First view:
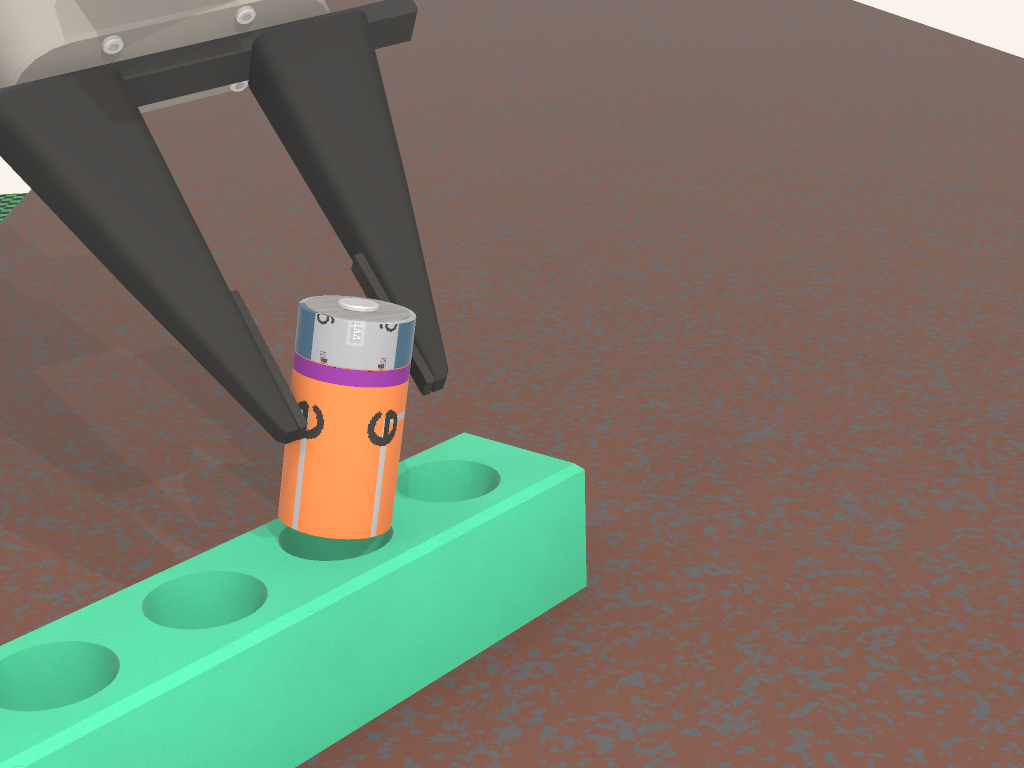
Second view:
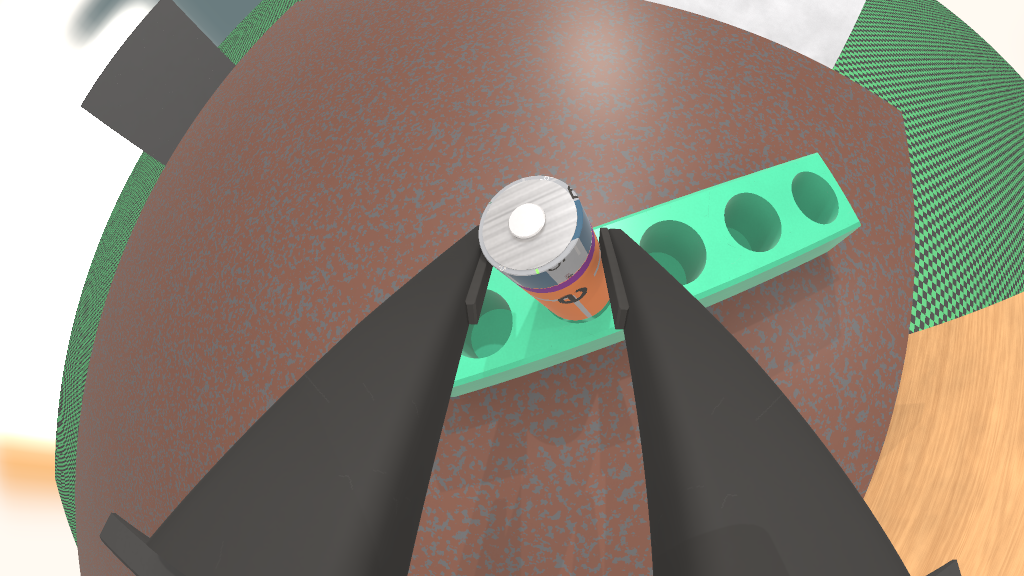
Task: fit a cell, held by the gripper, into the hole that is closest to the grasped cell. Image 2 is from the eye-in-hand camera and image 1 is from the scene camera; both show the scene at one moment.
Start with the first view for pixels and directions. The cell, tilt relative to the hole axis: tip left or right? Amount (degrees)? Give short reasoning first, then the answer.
Tip at [334, 520]
50 mm back along its center line: [358, 308]
If it were straight, that would be at [318, 311]
The difference has a component of 39.6 px right
At about 4.58 px/mm, that's 39.6 / 4.58 = 8.6 mm
Its tail end leans asin(8.6 / 50) = 10° that way, so its tip points left
Final answer: left, 10°

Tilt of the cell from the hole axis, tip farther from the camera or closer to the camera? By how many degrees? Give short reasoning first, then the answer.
If it were straight, the cell would be seen about 66° from end-on
It's seen about 70° from end-on
Its tail end leans 70 - 66 = 4° farther from the camera, so its tip points closer to the camera
Final answer: closer, 4°

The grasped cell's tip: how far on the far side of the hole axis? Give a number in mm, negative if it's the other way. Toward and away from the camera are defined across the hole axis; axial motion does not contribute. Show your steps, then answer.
The first view: tip at [334, 520], hole at [335, 535]
The second view: tip at [576, 284], hole at [577, 287]
Let g be the gap along the axis, d the offset away from the first view's camera, and s the offset to the right in the first view
s ≈ 0.0 mm
In the first view it looks 3.5 mm out along the axis: 0.91 g + 0.42 d = 3.5
In the second view it looks 1.1 mm out along the axis: 0.29 g - 0.83 d + 0.47 s = 1.1
Solving: g = 3.8 mm, d = 0.0 mm
Final answer: 0.0

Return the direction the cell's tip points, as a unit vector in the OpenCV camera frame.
[-0.13, 0.96, 0.25]

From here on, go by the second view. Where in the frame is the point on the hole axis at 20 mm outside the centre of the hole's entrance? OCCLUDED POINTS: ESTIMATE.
[575, 268]

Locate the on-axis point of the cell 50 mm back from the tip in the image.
[527, 222]

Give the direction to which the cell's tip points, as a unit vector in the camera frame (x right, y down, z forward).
[0.38, 0.28, 0.88]

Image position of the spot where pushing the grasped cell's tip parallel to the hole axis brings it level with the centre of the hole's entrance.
[577, 287]

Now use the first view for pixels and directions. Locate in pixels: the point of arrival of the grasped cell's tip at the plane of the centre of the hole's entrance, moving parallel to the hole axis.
[336, 535]

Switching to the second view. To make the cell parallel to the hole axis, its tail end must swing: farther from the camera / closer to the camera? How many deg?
closer, 1°

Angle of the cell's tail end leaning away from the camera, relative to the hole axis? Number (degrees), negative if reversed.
1
